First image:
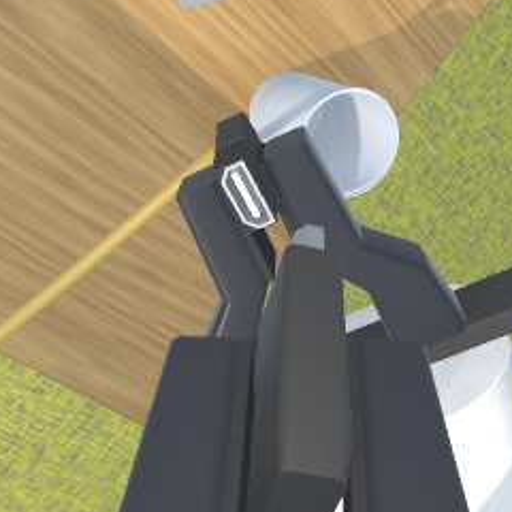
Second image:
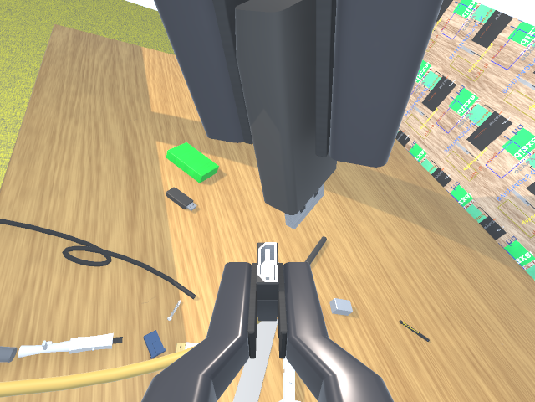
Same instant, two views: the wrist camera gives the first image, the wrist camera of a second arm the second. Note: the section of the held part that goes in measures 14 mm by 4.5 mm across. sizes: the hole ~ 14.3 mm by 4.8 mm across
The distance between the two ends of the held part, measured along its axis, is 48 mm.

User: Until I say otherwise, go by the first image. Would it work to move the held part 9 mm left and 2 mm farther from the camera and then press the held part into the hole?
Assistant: Not yet. Swing the held part's back end 5 degrees right and 7 degrees closer to the camera, pivoting on its tip. Turn it 39 degrees counterclockwise, as seen from its back end. Then make that move, and push it straight in.
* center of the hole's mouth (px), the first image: (246, 197)
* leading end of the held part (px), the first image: (299, 254)
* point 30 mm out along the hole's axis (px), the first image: (246, 281)
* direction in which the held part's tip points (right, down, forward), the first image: [0.01, -0.55, 0.83]
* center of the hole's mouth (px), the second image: (267, 261)
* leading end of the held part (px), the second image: (302, 208)
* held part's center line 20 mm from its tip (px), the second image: (299, 148)
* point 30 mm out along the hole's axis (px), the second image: (267, 192)
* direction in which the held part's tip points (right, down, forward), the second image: [0.12, 0.67, 0.73]
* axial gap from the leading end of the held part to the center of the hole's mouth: 26 mm
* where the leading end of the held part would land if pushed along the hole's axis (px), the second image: (296, 265)
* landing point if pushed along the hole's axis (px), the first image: (291, 186)
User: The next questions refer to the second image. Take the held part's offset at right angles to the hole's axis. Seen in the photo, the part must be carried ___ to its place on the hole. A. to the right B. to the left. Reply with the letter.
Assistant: B
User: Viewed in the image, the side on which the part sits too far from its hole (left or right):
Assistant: Right
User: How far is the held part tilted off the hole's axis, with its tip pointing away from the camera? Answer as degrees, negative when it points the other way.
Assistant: 6
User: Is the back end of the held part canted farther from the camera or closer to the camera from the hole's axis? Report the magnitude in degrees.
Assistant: 6 degrees closer
